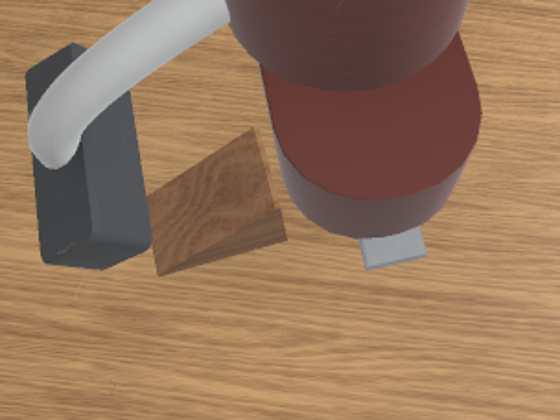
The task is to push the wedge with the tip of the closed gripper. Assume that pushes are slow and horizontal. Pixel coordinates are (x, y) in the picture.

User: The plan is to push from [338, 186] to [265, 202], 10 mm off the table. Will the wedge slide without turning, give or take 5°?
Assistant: Yes

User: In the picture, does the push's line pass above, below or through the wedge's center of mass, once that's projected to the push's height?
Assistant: Through it

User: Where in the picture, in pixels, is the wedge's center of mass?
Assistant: [229, 204]

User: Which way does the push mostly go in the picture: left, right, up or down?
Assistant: left
